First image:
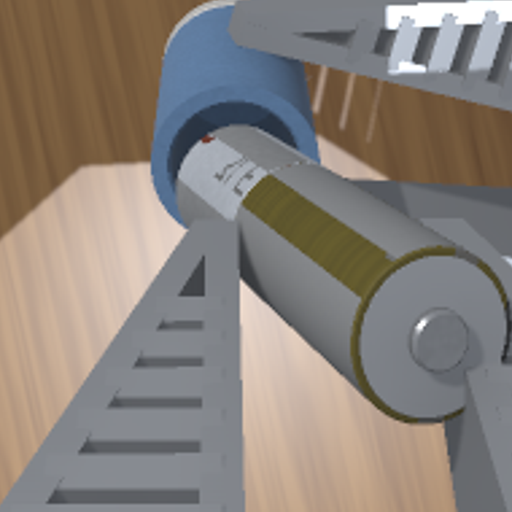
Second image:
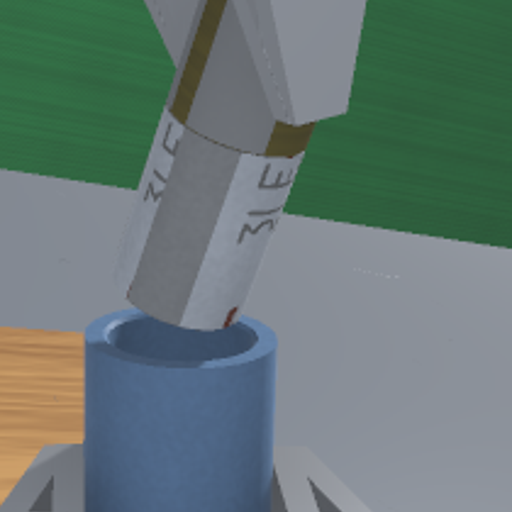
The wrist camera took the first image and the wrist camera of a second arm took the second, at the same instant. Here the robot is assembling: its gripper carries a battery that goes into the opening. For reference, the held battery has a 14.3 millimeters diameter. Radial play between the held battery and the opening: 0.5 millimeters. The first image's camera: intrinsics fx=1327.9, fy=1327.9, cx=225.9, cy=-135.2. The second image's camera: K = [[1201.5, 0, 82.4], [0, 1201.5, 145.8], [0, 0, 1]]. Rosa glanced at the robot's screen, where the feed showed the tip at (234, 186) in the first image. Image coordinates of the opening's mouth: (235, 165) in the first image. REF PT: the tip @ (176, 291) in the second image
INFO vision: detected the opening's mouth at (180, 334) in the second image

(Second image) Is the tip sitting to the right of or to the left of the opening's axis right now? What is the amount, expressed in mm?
0.5 mm left

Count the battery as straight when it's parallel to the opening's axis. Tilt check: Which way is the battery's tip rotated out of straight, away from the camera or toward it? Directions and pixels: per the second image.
The tip is rotated 14° away from the camera.

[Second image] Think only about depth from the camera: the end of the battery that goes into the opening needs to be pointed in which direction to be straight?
Toward the camera

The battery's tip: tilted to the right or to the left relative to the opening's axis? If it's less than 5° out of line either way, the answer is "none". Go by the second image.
left

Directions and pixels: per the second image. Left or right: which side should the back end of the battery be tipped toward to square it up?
Left
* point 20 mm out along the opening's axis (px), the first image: (237, 246)
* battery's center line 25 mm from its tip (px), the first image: (316, 247)
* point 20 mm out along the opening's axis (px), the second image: (184, 146)
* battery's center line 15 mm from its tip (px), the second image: (220, 167)
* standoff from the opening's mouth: 4.6 mm
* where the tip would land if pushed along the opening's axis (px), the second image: (175, 334)
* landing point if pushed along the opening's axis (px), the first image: (234, 169)

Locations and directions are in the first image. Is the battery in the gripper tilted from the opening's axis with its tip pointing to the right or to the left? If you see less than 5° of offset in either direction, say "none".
left

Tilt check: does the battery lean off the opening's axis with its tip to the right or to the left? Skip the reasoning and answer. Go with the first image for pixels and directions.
left

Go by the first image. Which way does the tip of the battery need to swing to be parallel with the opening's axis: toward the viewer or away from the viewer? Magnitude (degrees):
10° toward

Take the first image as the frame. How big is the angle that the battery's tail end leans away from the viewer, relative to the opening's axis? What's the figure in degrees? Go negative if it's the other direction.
-10
